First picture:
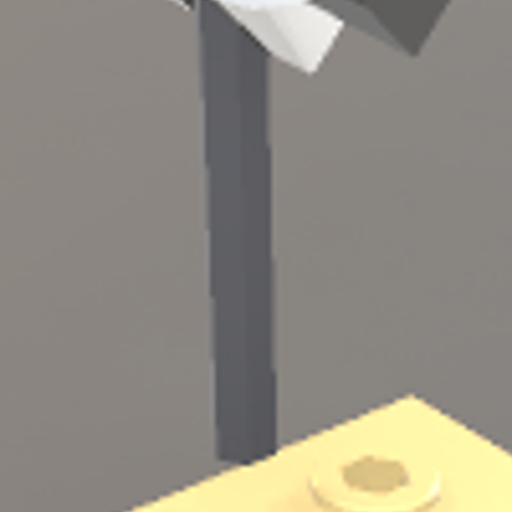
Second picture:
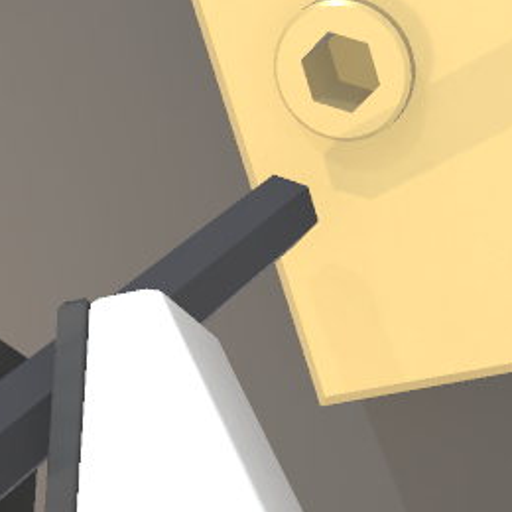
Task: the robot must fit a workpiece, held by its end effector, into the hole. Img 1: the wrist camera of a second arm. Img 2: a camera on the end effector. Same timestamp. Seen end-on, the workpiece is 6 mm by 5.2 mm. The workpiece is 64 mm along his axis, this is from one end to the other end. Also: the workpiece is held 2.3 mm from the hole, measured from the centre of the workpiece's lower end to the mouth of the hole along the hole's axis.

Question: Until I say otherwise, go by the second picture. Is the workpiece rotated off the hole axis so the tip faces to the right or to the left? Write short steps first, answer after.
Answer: Tip at (286, 208)
30 mm back along its center line: (120, 342)
If it were straight, that would be at (141, 339)
The difference has a component of 22.2 px to the left
At about 14.18 px/mm, that's 22.2 / 14.18 = 1.6 mm
Its back end leans asin(1.6 / 30) = 3° that way, so its tip points to the right
So: right
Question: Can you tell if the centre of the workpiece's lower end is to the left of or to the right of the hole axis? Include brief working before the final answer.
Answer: Tip at (286, 208), hole at (340, 72)
Gap along the axis ≈ 2.3 mm
Pushed straight in, it lands at (294, 200)
Its miss has a component of 47.4 px to the left
Scale that way ≈ 11.98 px/mm
Offset = 47.4 / 11.98 = 4.0 mm
So: left
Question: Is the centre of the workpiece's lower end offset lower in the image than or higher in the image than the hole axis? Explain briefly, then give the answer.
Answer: Tip at (286, 208), hole at (340, 72)
Gap along the axis ≈ 2.3 mm
Pushed straight in, it lands at (294, 200)
Its miss has a component of 131.6 px toward the bottom of the picture
Scale that way ≈ 12.2 px/mm
Offset = 131.6 / 12.2 = 10.8 mm
So: lower
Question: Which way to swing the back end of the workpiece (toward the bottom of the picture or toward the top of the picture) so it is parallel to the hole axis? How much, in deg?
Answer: up, 1°
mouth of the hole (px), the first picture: (375, 475)
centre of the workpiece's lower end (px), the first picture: (244, 451)
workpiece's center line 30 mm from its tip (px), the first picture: (233, 94)
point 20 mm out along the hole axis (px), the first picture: (384, 253)
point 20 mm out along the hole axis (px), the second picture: (256, 136)
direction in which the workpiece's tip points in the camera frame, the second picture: [0.32, -0.38, 0.87]
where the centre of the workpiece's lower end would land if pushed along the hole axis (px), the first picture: (244, 475)
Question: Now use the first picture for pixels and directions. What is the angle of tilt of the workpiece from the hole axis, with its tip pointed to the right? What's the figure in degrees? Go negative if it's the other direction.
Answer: 2
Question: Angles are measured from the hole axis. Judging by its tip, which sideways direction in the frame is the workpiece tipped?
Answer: Right
